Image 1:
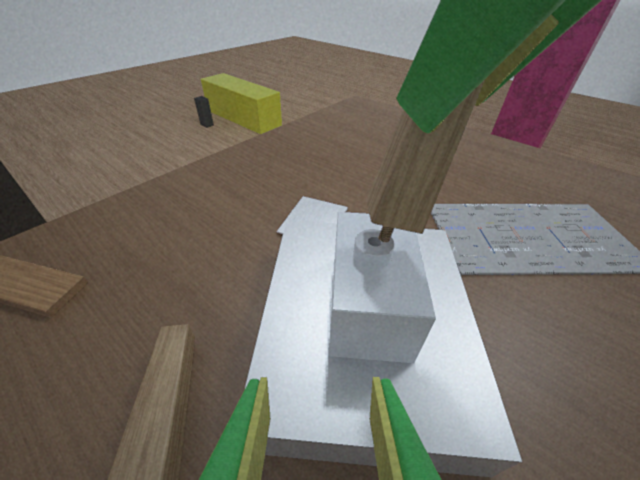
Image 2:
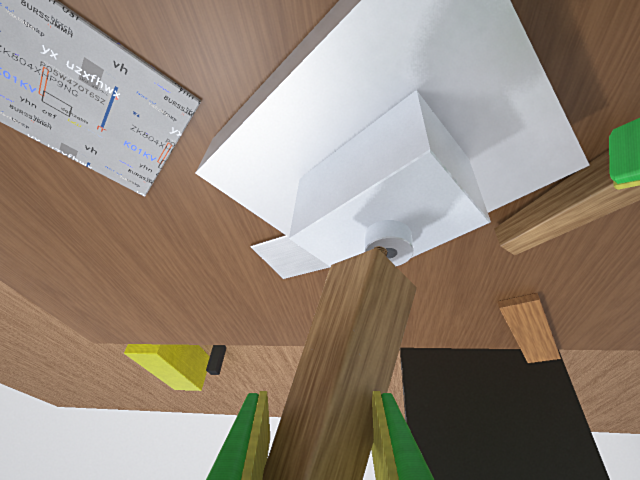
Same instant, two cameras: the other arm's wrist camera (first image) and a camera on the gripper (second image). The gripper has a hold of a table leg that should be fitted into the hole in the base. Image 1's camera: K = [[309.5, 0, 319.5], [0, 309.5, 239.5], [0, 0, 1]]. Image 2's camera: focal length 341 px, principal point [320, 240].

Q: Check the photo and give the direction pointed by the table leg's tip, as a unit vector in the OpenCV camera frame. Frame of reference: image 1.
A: [-0.22, 0.82, 0.53]
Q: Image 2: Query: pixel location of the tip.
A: [380, 250]
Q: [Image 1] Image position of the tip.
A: [383, 239]
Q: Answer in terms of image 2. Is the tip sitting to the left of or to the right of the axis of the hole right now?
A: Left
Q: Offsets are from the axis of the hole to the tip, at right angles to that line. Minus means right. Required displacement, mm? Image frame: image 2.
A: -3 mm
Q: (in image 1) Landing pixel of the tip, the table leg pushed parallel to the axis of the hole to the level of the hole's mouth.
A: [383, 240]
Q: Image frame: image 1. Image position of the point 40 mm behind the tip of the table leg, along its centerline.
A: [414, 161]
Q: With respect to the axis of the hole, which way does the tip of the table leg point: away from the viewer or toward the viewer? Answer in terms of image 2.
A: Away
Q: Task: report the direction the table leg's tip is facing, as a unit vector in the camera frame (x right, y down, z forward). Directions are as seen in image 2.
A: [0.33, -0.71, 0.62]
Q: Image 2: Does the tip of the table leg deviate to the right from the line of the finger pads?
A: Yes
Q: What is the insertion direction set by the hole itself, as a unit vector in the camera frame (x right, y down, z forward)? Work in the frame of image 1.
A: [-0.02, 0.73, 0.68]
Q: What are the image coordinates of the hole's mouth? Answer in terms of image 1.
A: [374, 241]
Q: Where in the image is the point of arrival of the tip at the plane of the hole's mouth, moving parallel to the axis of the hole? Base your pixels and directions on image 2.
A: [380, 249]
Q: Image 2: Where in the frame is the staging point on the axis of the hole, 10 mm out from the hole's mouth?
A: [390, 273]
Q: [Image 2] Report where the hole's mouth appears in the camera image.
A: [388, 253]
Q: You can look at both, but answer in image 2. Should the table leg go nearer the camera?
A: No
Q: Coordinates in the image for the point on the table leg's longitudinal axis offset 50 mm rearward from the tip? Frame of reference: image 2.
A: [344, 369]
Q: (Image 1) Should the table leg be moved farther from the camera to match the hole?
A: No
